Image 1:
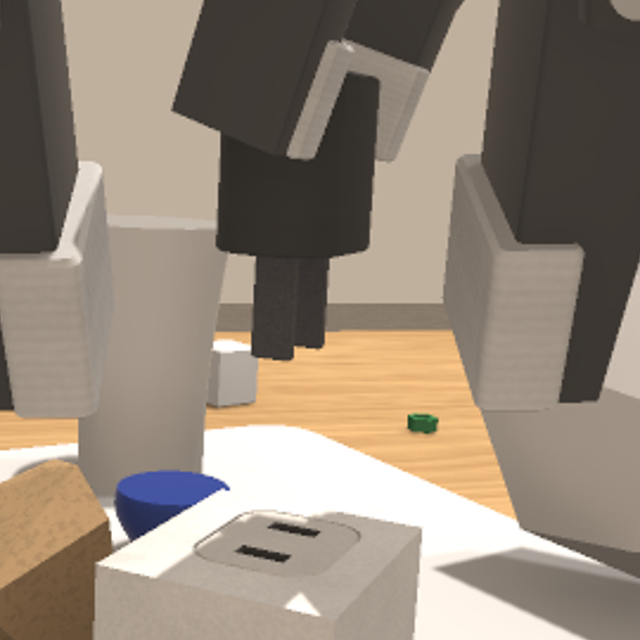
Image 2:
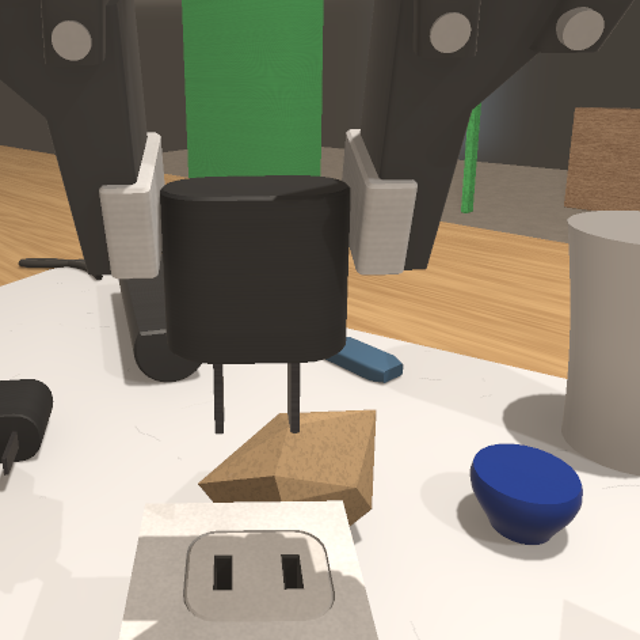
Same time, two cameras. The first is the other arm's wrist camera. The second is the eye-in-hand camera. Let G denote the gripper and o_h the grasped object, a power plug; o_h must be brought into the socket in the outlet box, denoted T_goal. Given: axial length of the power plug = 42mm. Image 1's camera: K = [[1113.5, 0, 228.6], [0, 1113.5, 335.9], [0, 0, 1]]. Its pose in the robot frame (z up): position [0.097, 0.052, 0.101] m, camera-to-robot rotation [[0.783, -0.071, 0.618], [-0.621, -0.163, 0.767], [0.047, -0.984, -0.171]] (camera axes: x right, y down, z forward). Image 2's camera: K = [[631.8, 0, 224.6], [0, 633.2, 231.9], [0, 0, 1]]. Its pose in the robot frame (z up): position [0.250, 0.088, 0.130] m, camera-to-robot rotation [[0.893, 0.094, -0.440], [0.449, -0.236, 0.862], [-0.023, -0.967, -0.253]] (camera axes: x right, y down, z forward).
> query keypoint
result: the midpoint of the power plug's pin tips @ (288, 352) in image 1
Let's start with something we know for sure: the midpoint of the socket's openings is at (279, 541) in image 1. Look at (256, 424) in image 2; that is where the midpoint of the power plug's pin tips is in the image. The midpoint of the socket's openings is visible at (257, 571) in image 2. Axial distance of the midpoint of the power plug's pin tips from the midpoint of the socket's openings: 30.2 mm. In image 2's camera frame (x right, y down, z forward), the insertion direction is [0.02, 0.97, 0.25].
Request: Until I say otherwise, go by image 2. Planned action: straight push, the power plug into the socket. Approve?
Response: Yes. It's lined up and straight, so guide it straight in.
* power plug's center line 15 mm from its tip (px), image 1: (293, 255)
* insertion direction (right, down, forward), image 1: [-0.05, 0.98, 0.17]
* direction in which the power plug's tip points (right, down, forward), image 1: [-0.05, 0.98, 0.17]
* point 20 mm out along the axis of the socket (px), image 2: (256, 477)
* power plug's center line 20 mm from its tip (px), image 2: (255, 316)
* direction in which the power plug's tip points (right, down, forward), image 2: [0.02, 0.97, 0.25]
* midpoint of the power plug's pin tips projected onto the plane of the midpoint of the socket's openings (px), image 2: (258, 570)
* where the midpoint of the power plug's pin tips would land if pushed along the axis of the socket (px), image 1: (277, 540)
